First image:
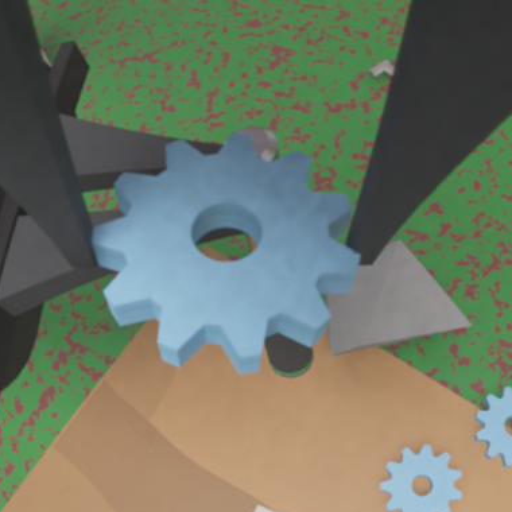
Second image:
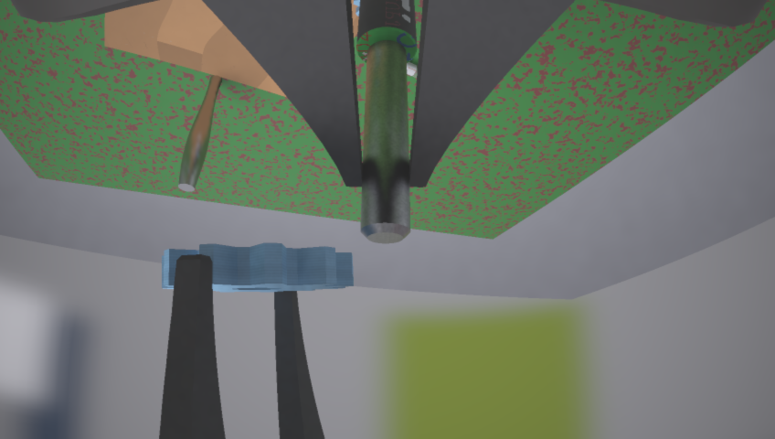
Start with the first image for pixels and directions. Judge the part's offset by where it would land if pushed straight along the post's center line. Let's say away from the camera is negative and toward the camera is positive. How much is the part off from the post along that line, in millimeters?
+31.0 mm
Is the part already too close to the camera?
Yes
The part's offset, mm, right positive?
-10.4 mm
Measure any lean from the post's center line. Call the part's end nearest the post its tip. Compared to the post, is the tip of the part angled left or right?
Left.
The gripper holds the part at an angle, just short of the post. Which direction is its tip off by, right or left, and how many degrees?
Left, 9.6 degrees
